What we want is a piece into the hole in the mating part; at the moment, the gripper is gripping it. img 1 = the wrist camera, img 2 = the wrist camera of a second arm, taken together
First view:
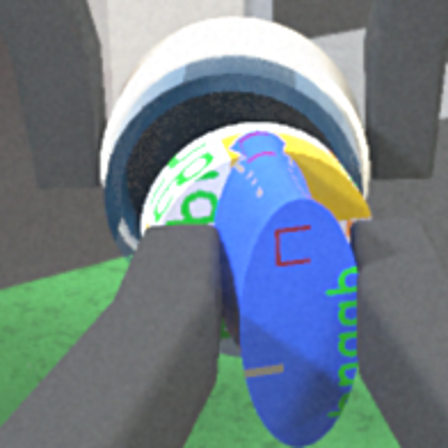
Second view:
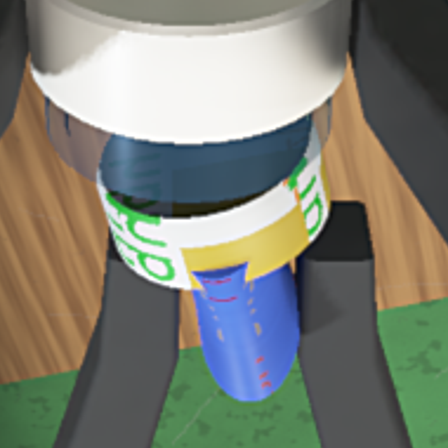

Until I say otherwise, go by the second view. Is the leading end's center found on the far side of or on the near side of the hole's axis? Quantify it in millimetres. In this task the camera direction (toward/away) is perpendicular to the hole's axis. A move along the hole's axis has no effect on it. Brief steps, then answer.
The second view: leading end at (203, 145), hole at (188, 114)
The first view: leading end at (248, 222), hole at (234, 199)
Let g be the gap along the axis, d the offset away from the second view's camera, and s the offset to the right in the second view
s ≈ 2.0 mm
In the second view it looks 4.0 mm out along the axis: 0.83 g - 0.56 d = 4.0
In the first view it looks 3.1 mm out along the axis: 0.38 g + 0.92 d - 0.1 s = 3.1
Solving: g = 5.7 mm, d = 1.2 mm
Answer: 1.2 mm to the far side

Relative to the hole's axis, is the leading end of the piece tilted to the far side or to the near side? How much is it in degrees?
2° to the near side

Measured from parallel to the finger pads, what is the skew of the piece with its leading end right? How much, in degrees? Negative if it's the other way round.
-13

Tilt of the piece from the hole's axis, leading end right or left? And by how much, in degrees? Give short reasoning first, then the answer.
Leading end at (203, 145)
20 mm back along its center line: (235, 259)
If it were straight, that would be at (203, 265)
The difference has a component of 32.1 px right
At about 7.29 px/mm, that's 32.1 / 7.29 = 4.4 mm
Its back end leans asin(4.4 / 20) = 13° that way, so its leading end points left
Answer: 13° left

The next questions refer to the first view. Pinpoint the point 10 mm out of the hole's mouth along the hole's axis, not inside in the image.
(232, 227)

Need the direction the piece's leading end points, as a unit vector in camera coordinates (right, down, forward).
[-0.26, -0.42, 0.87]

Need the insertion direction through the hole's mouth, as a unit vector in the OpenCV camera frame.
[-0.04, -0.40, 0.92]

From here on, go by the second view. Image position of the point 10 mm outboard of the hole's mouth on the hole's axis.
(188, 178)

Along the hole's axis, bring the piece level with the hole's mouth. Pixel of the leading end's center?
(204, 109)

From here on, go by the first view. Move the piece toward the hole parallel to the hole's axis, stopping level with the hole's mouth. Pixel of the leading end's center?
(248, 206)
